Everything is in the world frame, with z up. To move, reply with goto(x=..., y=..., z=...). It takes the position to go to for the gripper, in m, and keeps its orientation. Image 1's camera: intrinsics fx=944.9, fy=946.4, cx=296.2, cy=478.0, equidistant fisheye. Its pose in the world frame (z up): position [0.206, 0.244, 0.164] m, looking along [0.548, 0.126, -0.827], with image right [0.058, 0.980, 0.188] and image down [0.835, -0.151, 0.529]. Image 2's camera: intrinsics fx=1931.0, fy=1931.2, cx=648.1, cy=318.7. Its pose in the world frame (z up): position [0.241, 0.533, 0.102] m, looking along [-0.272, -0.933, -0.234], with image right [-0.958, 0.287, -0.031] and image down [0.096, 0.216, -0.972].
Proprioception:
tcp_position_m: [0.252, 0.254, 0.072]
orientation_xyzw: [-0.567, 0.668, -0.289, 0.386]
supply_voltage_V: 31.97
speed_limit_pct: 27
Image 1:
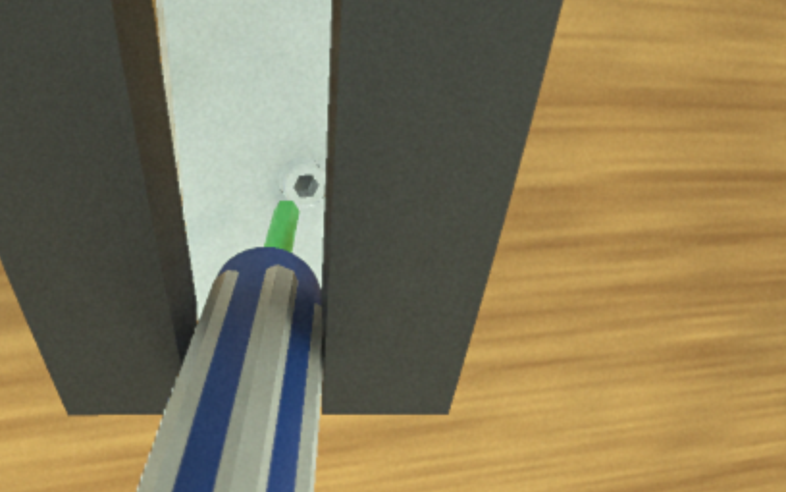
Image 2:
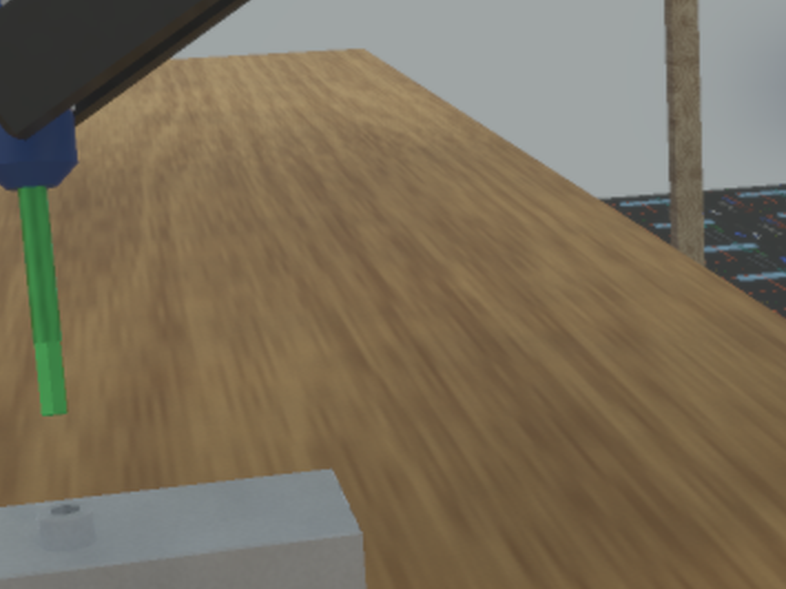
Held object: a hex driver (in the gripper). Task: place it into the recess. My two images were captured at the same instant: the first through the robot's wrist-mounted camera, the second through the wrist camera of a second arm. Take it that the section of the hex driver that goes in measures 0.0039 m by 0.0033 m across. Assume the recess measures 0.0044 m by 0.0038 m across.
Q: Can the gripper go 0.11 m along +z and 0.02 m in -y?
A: goto(x=0.252, y=0.234, z=0.182)
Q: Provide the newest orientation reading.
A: [-0.567, 0.668, -0.289, 0.386]
